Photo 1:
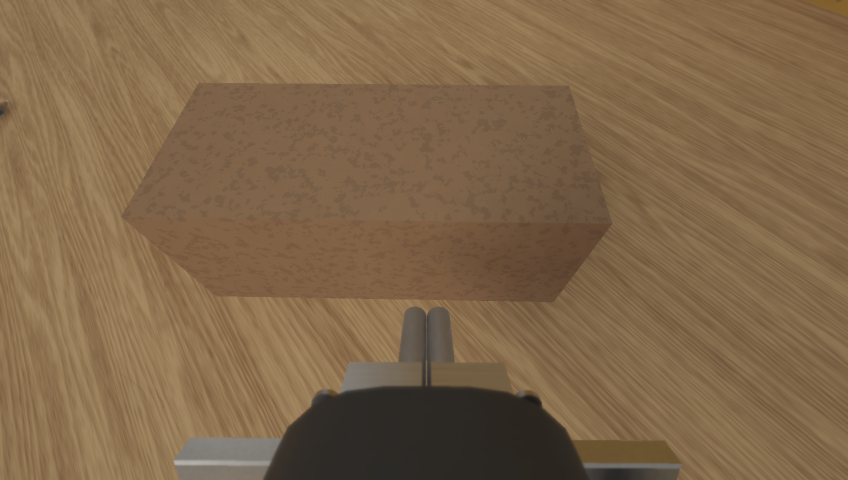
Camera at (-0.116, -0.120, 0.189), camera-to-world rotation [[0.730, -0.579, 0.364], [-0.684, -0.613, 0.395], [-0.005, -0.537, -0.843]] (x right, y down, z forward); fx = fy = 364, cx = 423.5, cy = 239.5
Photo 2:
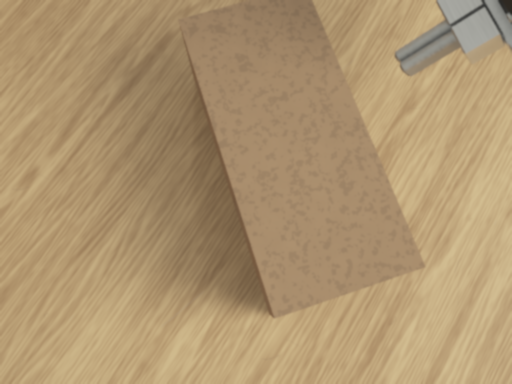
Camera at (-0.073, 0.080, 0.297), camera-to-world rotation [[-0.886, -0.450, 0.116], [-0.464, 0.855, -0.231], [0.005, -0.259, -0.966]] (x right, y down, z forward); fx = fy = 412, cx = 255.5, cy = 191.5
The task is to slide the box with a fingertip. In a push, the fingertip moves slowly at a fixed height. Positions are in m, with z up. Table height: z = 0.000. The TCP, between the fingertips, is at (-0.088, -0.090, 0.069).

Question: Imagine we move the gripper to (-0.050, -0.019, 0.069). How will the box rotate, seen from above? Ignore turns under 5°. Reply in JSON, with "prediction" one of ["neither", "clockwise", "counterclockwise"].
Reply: {"prediction": "neither"}
